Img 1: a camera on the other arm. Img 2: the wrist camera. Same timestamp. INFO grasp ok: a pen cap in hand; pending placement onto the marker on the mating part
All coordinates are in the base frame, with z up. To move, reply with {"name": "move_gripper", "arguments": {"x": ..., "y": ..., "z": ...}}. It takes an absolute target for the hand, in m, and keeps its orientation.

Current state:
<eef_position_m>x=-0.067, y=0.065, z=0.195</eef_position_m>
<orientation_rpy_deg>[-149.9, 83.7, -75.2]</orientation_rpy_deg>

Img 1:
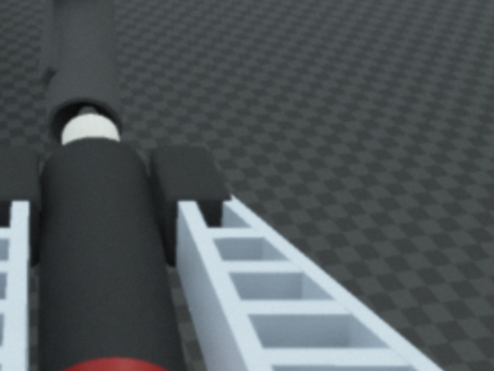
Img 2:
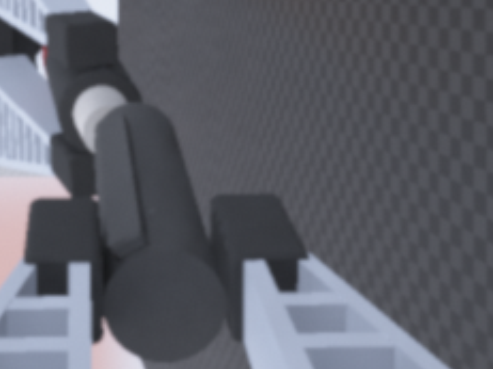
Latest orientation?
[-149.9, 83.7, -75.2]
